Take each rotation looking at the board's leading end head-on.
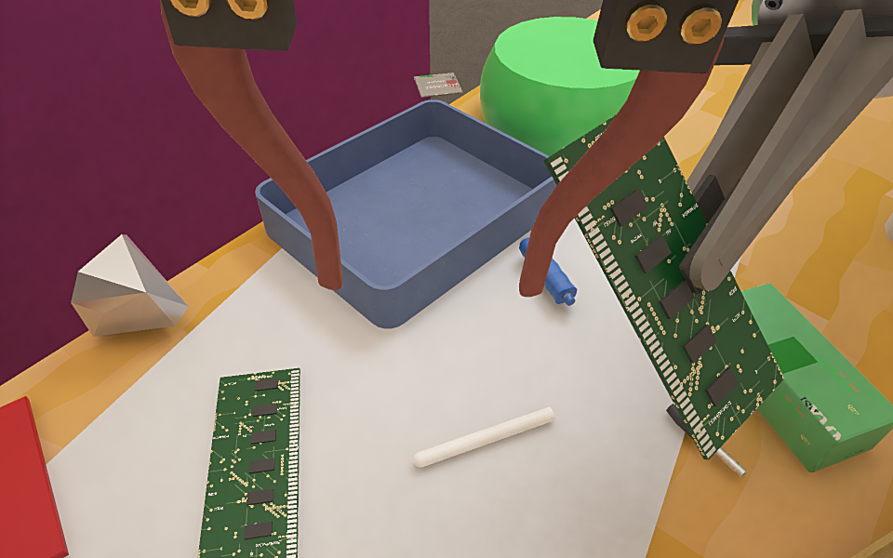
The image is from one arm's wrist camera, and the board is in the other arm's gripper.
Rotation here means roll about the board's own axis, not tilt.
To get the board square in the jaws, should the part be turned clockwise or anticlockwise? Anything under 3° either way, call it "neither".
clockwise
